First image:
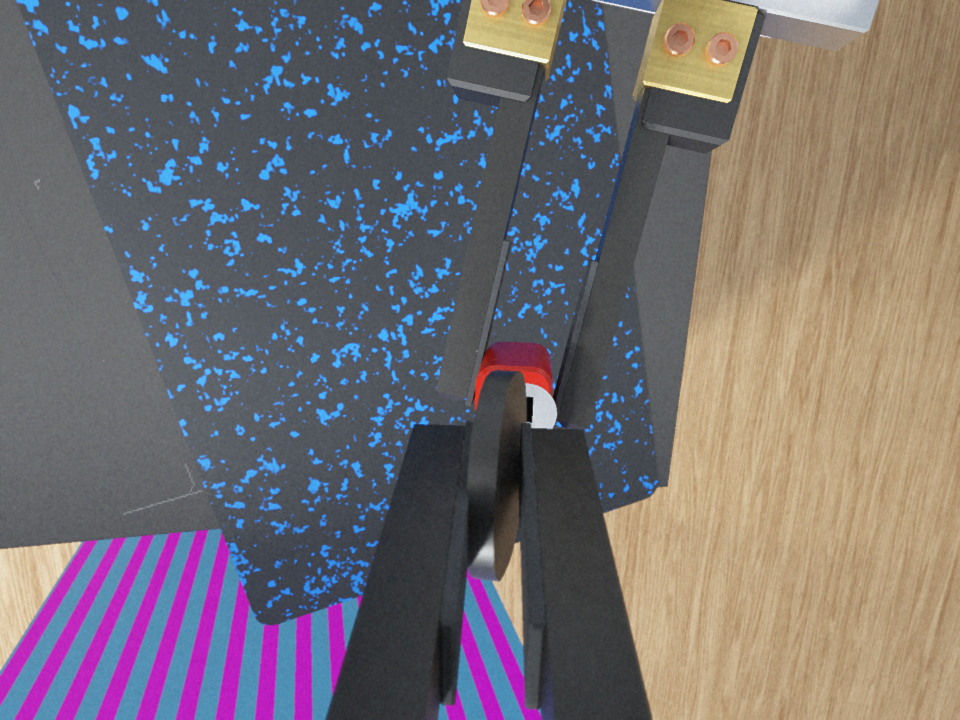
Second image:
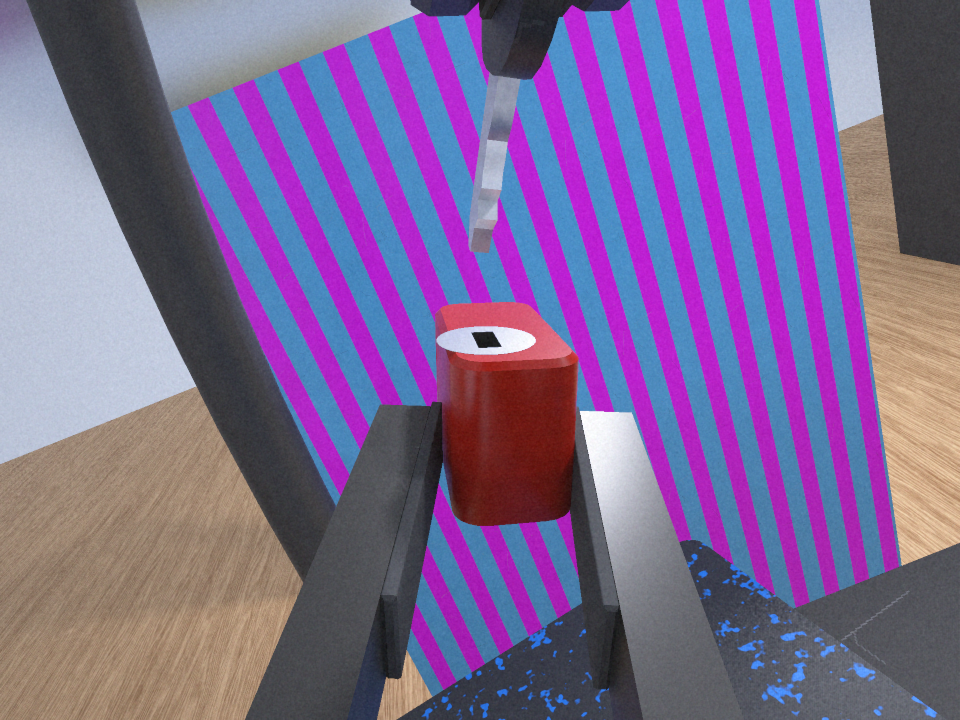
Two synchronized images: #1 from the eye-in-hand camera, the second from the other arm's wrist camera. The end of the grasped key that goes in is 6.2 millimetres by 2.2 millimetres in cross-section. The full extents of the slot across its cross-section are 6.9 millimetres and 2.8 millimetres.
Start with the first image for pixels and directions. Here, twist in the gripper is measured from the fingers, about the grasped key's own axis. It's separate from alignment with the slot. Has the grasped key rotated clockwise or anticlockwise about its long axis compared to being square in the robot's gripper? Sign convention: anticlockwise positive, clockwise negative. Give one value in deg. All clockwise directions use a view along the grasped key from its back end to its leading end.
-2

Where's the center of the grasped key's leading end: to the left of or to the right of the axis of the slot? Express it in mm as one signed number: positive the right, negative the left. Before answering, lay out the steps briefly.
Leading end at (529, 434), slot at (525, 412)
Gap along the axis ≈ 11.1 mm
Pushed straight in, it lands at (530, 413)
Its miss has a component of 4.5 px to the right
Scale that way ≈ 5.09 px/mm
Offset = 4.5 / 5.09 = 0.9 mm
Answer: 0.9

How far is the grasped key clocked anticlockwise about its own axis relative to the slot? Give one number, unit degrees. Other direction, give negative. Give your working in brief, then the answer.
Across its leading end, its midline runs from (523, 434) to (535, 435)
Matched to the slot, that would run from (523, 434) to (535, 435)
So it's rolled about 0°
Answer: 0

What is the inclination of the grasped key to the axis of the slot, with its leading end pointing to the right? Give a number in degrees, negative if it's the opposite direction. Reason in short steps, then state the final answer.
Leading end at (529, 434)
30 mm back along its center line: (502, 467)
If it were straight, that would be at (525, 520)
The difference has a component of 25.7 px to the left
At about 7.53 px/mm, that's 25.7 / 7.53 = 3.4 mm
Its back end leans asin(3.4 / 30) = 7° that way, so its leading end points to the right
Answer: 7

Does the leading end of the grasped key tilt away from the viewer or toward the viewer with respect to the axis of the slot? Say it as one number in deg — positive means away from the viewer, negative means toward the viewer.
13

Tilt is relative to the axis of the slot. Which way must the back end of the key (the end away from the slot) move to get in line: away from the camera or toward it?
Away from the camera
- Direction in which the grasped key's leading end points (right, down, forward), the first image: [0.20, -0.02, 0.98]
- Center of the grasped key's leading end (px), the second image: (478, 249)
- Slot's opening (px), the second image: (485, 339)
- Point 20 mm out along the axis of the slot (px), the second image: (486, 170)
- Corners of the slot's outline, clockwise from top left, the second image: (471, 332), (492, 331), (502, 347), (478, 348)
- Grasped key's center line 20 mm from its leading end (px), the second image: (506, 64)
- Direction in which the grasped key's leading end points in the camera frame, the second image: [-0.14, 0.85, 0.51]
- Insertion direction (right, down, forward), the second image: [0.00, 0.95, 0.32]
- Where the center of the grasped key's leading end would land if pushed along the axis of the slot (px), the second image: (478, 339)

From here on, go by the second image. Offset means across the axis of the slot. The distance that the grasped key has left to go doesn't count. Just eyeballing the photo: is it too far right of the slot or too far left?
It's too far left.
